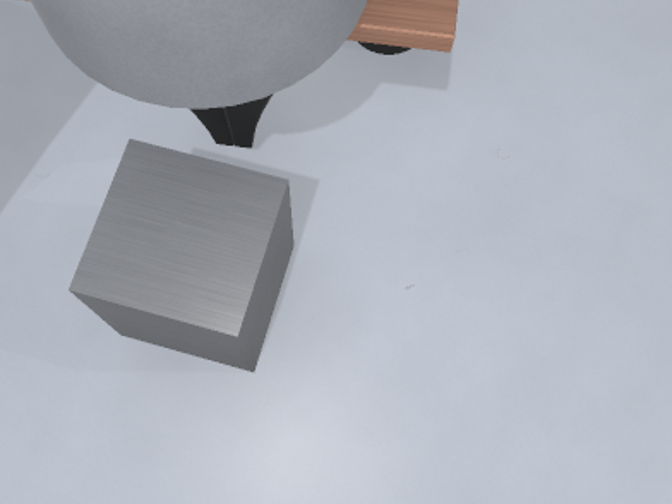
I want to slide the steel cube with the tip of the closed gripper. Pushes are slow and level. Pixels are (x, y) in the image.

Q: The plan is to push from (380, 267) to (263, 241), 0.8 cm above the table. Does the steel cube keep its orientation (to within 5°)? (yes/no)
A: no
